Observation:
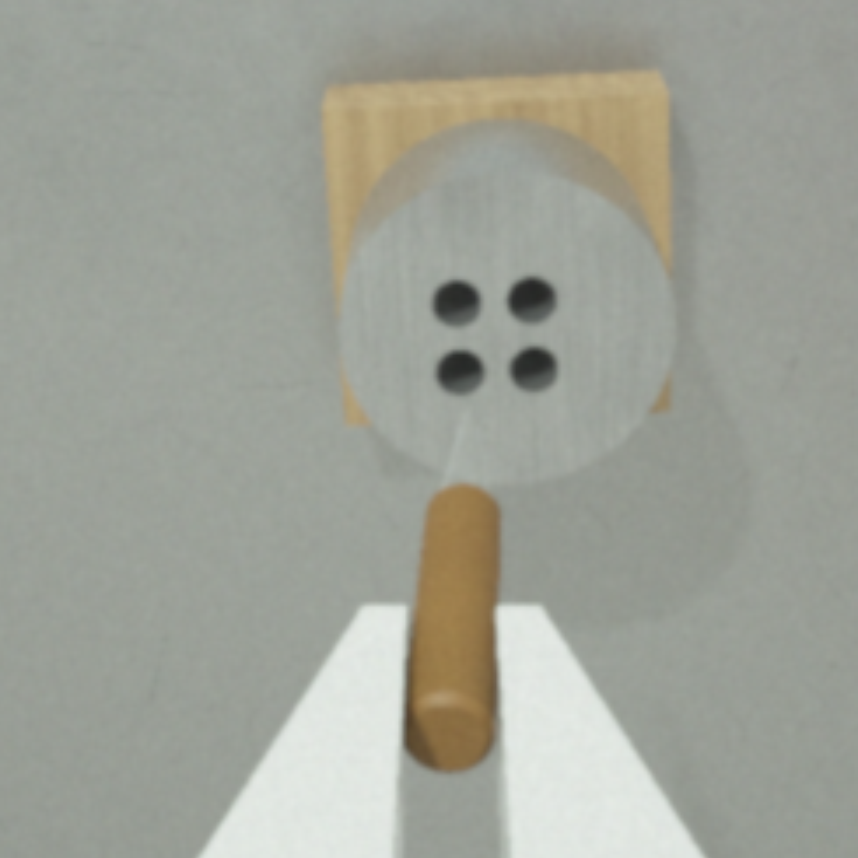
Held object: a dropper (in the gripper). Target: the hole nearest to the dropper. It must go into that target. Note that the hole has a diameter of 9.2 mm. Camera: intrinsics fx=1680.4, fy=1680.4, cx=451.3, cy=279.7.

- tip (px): (471, 411)
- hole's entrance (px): (456, 303)
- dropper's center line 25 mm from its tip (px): (465, 483)
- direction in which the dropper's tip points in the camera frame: [0.04, -0.34, 0.94]
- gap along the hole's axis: 42.9 mm
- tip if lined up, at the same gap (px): (457, 401)
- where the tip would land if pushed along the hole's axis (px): (468, 313)
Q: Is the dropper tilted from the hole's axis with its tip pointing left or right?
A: right
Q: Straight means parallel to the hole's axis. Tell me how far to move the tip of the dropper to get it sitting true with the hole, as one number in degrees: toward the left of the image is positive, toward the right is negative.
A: 2°
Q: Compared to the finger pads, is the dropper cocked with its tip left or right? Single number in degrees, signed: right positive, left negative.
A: +2
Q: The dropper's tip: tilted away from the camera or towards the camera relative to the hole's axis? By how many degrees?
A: 0 deg
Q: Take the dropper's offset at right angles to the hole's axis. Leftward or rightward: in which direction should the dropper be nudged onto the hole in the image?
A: Leftward
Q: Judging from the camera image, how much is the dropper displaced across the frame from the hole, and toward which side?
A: 2.1 mm toward the right
